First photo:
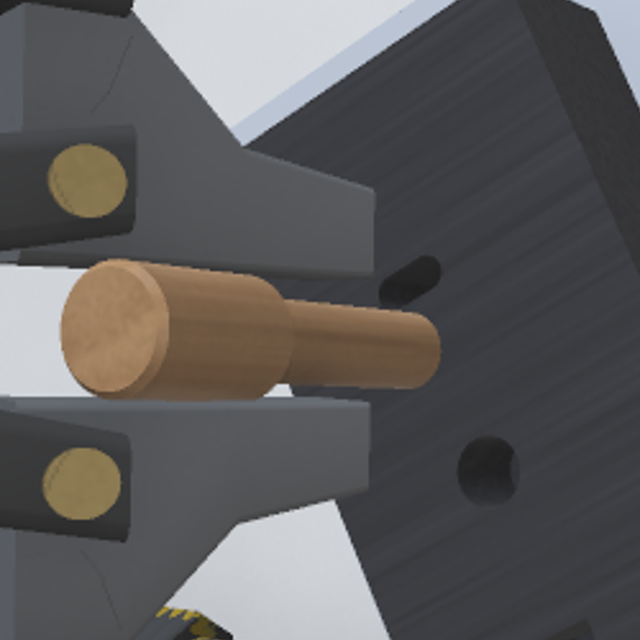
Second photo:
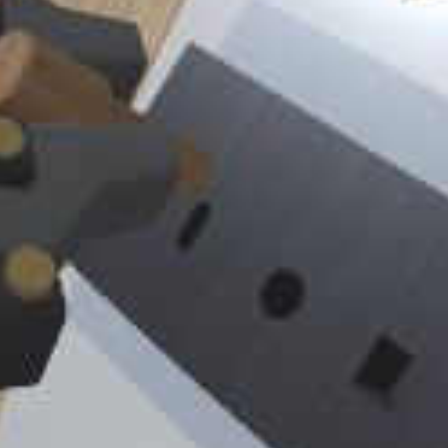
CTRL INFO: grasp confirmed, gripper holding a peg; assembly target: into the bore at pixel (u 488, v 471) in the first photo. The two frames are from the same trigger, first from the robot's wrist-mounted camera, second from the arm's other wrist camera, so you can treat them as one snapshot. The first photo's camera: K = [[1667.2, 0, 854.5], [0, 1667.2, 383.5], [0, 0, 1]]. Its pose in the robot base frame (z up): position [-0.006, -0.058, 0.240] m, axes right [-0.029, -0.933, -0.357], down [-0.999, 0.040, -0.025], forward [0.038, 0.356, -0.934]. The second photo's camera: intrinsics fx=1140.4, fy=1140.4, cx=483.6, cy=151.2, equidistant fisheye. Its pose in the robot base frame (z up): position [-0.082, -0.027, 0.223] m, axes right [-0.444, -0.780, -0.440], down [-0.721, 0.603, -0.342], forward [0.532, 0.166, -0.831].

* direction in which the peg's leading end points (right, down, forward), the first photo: [0.36, 0.03, 0.93]
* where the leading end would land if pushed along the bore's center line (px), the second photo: (277, 215)
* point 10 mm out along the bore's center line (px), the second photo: (233, 273)
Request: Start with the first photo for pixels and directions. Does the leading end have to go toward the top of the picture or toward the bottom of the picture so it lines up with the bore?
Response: down
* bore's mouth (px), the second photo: (281, 294)
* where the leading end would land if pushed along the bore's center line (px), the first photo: (525, 359)
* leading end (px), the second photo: (193, 171)
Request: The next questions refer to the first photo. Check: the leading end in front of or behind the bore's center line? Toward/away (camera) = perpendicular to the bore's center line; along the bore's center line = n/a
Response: in front
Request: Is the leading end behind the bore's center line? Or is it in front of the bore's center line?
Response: in front
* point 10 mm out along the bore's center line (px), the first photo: (422, 474)
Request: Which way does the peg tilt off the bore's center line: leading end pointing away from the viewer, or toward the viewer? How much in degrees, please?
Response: 0°
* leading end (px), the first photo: (408, 350)
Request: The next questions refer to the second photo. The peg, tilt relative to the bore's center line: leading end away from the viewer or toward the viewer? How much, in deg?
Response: 0°
